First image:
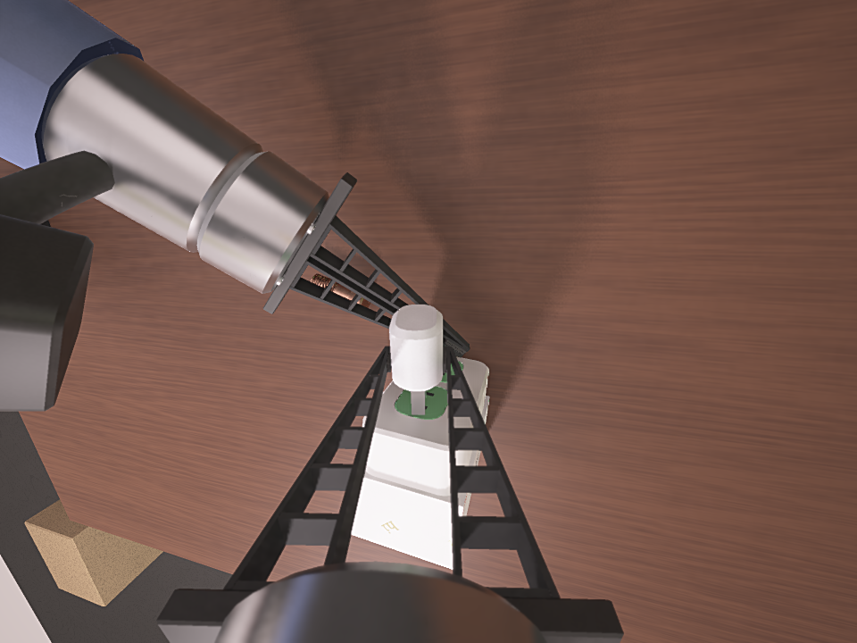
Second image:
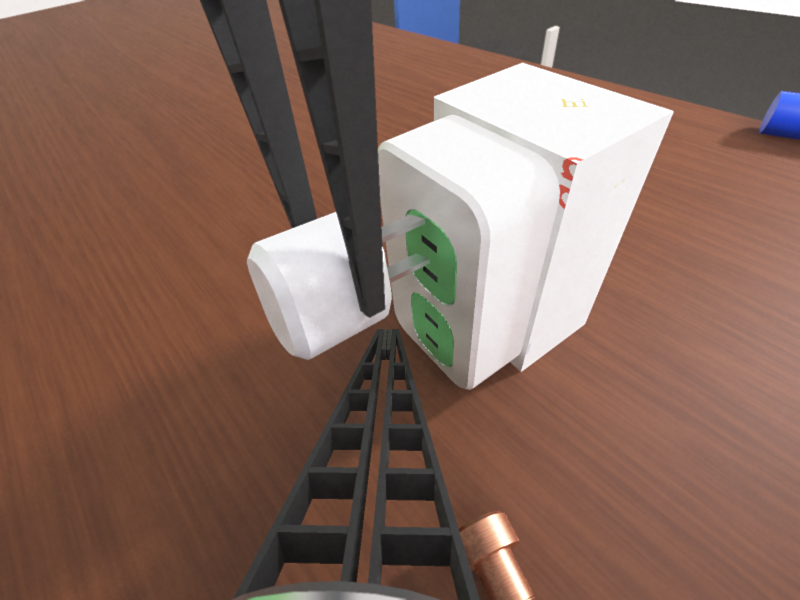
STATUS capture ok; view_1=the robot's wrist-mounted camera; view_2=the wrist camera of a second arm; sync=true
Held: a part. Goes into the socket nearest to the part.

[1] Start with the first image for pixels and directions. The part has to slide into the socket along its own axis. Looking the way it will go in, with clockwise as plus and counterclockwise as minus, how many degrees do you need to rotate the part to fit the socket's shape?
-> +15°

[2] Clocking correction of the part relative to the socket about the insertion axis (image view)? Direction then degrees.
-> CW 15 deg
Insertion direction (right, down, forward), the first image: [-0.07, 0.93, 0.35]
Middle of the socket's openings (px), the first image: [423, 399]
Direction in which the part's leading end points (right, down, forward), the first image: [0.01, 0.90, 0.44]
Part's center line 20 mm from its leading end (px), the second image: [366, 264]
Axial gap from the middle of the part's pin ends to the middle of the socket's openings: 2.5 mm
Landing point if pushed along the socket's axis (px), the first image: [418, 409]
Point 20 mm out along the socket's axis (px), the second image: [377, 288]
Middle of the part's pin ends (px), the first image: [419, 405]
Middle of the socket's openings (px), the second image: [429, 259]
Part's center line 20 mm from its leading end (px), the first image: [418, 371]

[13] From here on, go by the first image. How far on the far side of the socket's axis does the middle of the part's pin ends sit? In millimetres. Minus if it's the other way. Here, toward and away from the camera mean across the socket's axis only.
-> -9.2

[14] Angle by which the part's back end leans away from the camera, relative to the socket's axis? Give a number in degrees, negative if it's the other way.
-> -5

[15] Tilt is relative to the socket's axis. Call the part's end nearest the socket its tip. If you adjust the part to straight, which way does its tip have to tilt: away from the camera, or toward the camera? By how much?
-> Toward the camera, 5 degrees
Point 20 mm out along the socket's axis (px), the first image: [426, 365]
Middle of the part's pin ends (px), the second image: [421, 238]
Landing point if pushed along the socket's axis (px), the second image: [427, 235]
